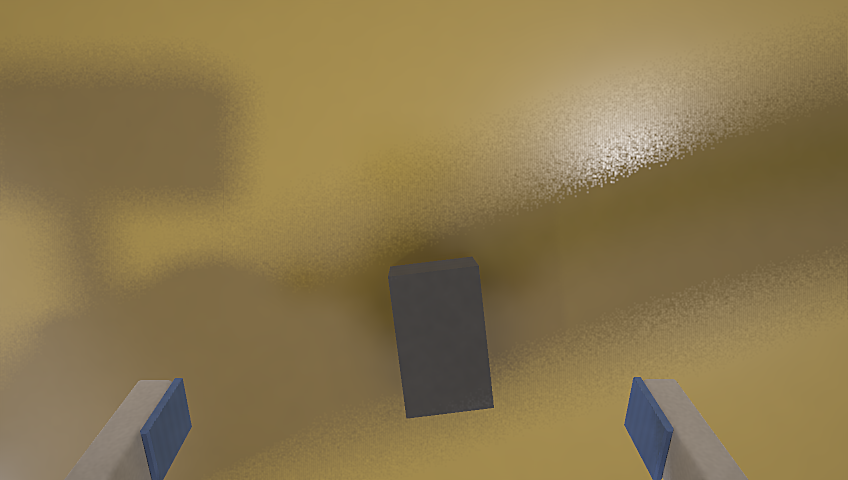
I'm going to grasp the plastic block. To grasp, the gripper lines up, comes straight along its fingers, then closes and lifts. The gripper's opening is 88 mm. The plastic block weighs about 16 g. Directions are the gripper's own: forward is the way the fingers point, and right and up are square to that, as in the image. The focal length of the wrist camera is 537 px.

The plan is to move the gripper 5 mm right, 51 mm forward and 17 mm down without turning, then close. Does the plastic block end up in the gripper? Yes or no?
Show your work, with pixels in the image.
Open fingertips: (279, 335) and (572, 335)
Their height above the table: 9 mm
Way in: clear.
The fingers overlap it by 9 mm from their tips.
Width at the pads: 26 mm
Once gripped, the pads press on it head-on.
Weight: about 16 g
Center of mass: (440, 334)
The pads can hold that.
Answer: Yes

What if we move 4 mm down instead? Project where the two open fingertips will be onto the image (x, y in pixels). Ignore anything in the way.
(192, 418) and (625, 416)

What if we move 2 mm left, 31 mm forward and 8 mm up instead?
(223, 290) and (579, 291)
